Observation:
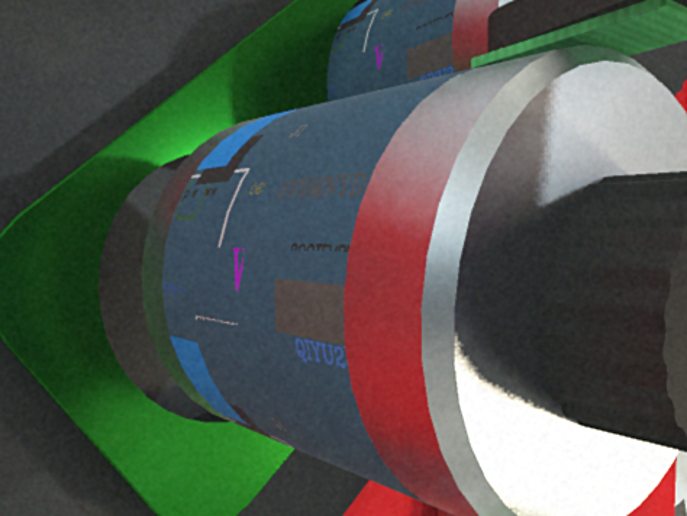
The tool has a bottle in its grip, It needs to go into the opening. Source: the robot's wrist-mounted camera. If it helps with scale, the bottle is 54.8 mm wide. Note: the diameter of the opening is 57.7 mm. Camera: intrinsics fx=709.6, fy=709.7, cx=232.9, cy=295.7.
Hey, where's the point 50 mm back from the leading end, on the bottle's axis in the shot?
(515, 295)
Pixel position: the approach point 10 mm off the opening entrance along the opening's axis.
(252, 286)
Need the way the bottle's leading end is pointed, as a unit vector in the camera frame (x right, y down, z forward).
[-0.54, -0.08, 0.84]
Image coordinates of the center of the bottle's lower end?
(274, 274)
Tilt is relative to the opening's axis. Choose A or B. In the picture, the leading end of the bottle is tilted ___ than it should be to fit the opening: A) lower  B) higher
B
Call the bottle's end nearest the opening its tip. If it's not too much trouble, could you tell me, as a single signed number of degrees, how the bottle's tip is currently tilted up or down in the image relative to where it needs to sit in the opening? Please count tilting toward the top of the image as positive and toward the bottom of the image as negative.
+4°
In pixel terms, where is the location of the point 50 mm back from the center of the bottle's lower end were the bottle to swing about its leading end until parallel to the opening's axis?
(516, 263)
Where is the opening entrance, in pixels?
(226, 287)
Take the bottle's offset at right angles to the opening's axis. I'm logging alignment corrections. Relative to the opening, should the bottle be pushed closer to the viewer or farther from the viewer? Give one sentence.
It should be pushed farther from the viewer.
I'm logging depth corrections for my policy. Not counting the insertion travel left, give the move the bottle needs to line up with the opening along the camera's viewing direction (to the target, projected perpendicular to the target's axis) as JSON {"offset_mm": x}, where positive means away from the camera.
{"offset_mm": 4.7}
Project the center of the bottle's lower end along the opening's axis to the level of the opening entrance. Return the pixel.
(206, 277)
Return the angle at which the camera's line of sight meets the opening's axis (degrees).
32°
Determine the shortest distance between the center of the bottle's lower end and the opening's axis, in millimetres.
5.2 mm
